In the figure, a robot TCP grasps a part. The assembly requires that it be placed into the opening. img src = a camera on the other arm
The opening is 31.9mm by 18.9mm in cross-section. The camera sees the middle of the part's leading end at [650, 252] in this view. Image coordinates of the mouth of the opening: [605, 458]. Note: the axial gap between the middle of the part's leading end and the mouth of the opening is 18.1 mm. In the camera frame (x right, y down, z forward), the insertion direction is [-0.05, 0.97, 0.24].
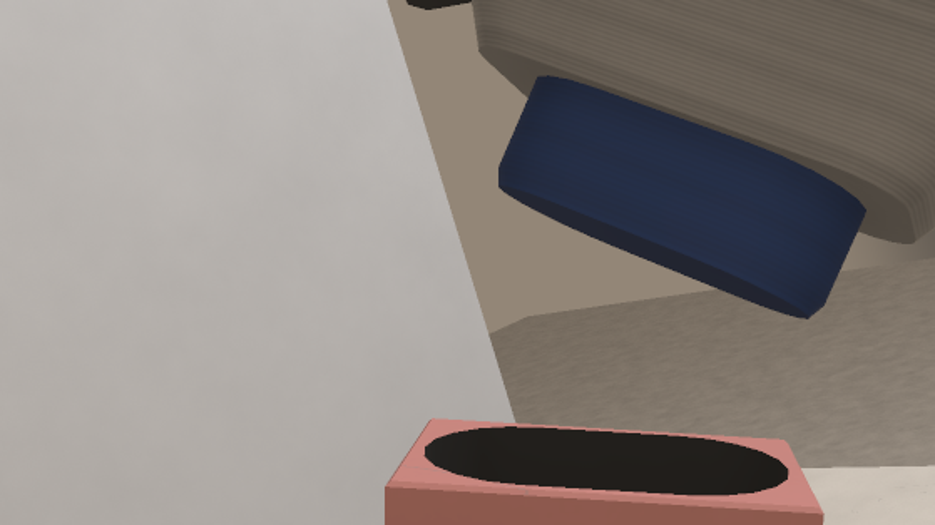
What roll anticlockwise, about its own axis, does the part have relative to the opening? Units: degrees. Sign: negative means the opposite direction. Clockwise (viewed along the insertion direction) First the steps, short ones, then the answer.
Across its tip, its midline runs from [508, 195] to [805, 314]
Matched to the opening, that would run from [495, 183] to [804, 320]
So it's rolled about 21° clockwise
Answer: -21

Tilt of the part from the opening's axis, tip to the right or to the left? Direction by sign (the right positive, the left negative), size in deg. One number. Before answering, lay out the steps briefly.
Tip at [650, 252]
20 mm back along its center line: [747, 30]
If it were straight, that would be at [667, 2]
The difference has a component of 84.7 px to the right
At about 12.25 px/mm, that's 84.7 / 12.25 = 6.9 mm
Its tail end leans asin(6.9 / 20) = 20° that way, so its tip points to the left
Answer: -20

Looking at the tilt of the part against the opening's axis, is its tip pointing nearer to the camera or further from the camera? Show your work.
If it were straight, the part would be seen about 84° from end-on
It's seen about 95° from end-on
Its tail end leans 95 - 84 = 11° further from the camera, so its tip points nearer to the camera
Answer: nearer
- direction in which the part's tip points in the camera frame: [-0.40, 0.91, 0.07]
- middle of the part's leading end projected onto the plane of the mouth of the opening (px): [636, 457]
